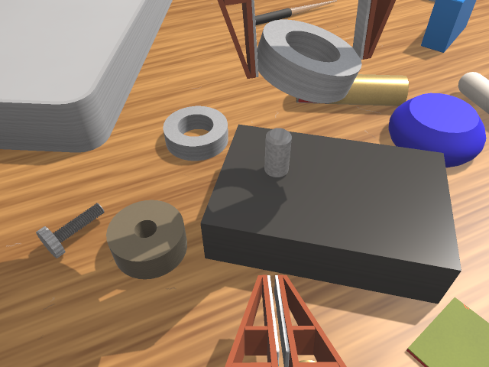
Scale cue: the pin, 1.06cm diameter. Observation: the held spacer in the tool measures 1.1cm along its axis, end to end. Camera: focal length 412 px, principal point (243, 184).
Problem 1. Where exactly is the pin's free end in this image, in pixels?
(279, 133)

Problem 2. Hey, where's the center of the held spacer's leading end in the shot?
(301, 73)

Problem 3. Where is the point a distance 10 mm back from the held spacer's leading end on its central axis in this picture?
(312, 47)

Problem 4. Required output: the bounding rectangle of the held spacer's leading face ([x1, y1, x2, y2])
[254, 46, 347, 103]

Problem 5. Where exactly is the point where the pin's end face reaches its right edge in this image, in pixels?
(288, 134)

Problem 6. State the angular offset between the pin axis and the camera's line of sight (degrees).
51°

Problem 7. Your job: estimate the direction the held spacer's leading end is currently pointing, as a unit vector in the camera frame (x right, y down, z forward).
[-0.27, 0.68, 0.68]

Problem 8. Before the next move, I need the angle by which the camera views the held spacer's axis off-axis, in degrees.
64°

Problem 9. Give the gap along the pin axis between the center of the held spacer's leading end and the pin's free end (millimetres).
27 mm

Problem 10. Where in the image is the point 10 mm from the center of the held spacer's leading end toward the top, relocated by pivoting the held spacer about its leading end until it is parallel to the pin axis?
(304, 47)

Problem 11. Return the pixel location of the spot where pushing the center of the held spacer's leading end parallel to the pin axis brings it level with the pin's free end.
(295, 133)

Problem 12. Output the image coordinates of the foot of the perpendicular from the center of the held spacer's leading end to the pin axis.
(283, 73)

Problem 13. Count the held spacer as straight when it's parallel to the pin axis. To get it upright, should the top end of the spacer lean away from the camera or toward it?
toward

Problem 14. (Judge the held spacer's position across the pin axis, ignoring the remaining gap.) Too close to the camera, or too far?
Too far.

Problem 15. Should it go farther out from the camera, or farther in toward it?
Farther in toward the camera, 1 mm.

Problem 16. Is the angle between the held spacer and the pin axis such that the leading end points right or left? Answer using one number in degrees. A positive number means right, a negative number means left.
-16

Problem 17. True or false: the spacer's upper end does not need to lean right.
true

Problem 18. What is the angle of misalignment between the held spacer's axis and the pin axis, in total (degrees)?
16°
